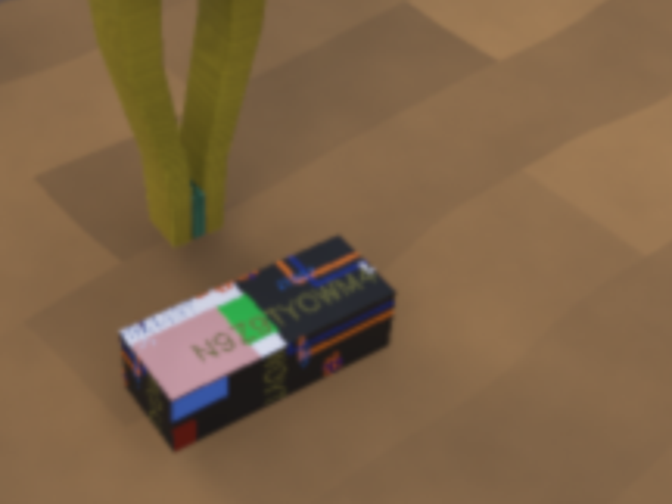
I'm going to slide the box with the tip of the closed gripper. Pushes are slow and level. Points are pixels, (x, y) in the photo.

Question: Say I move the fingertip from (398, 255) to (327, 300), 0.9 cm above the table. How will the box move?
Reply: It slides along with almost no turn.
